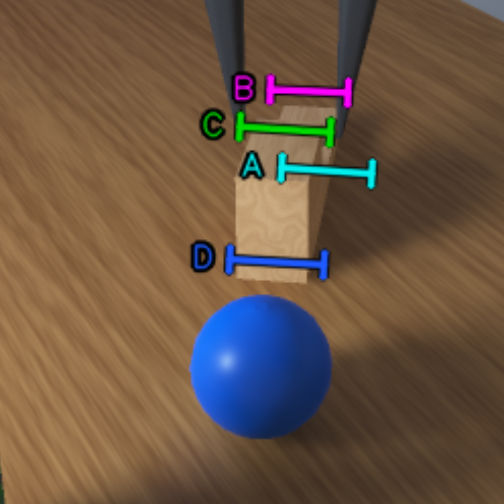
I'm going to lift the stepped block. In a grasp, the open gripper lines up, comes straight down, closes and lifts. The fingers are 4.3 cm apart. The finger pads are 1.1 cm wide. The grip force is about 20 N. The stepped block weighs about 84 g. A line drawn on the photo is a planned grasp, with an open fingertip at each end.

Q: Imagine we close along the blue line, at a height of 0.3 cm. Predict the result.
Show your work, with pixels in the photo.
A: Open fingertips: (229, 259) and (324, 264)
Way in: clear.
The fingers overlap it by 4.8 cm from their tips.
Width at the pads: 3.1 cm
Once gripped, the pads press on it head-on.
Weight: about 84 g
Center of mass: (288, 184), 4.3 cm horizontally from the middle of where it's gripped
The pads can hold that.
Answer: It's held firmly, and lifts cleanly.
